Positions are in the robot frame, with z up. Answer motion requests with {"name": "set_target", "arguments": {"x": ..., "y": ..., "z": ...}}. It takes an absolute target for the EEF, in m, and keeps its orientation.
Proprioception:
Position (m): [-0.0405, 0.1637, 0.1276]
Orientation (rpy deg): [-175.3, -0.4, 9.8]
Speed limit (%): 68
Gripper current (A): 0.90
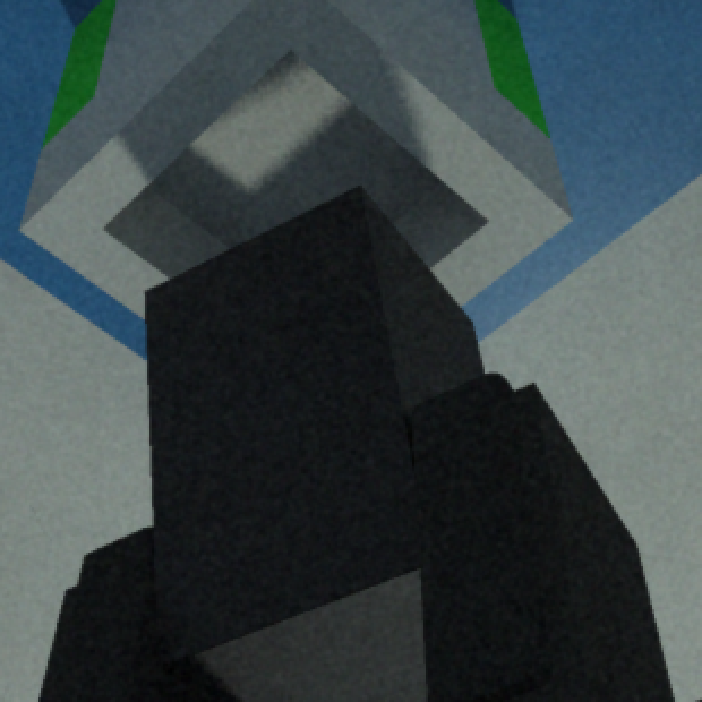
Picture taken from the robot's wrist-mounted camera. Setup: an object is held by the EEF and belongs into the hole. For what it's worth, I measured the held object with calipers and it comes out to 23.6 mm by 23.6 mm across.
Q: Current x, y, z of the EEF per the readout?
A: [-0.0405, 0.1637, 0.1276]
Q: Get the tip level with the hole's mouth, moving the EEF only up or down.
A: {"name": "set_target", "arguments": {"x": -0.0405, "y": 0.1637, "z": 0.1186}}
